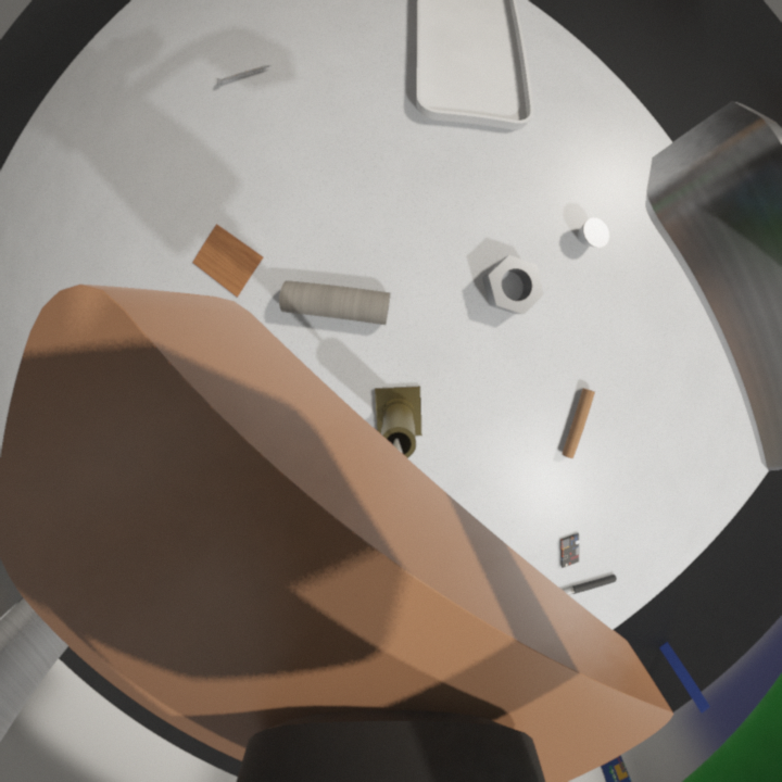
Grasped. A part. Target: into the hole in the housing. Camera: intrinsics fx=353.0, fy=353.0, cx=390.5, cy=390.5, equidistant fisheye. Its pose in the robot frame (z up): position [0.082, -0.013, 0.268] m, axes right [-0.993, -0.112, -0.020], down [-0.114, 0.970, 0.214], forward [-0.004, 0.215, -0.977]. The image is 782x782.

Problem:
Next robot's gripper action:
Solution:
Tilt the part's rear end 9 degrees away from the viewer, pivoting on its tip. Move the part 3 mm away from the viewer. Then slide it straight in.
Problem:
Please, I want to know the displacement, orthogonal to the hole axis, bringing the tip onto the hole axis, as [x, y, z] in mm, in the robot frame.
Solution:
[-1.4, 2.4, 0.0]
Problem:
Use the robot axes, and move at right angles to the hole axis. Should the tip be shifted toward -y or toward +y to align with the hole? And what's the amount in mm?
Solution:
2 mm +y
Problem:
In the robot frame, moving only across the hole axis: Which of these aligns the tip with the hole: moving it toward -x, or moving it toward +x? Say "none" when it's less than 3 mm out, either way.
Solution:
none
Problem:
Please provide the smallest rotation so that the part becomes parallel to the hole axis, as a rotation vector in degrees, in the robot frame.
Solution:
[-9, -1, 0]
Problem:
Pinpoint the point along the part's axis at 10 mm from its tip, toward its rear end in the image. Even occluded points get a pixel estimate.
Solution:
(396, 443)
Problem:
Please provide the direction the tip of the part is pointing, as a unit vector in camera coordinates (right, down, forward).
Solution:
[0.02, -0.06, 1.00]
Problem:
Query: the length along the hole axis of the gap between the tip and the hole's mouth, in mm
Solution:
0
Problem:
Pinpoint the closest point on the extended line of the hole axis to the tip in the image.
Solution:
(398, 444)
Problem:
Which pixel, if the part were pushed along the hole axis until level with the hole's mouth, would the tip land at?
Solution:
(396, 440)
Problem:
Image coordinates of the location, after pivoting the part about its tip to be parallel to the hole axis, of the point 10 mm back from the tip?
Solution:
(396, 446)
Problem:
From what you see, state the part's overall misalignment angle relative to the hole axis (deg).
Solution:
9
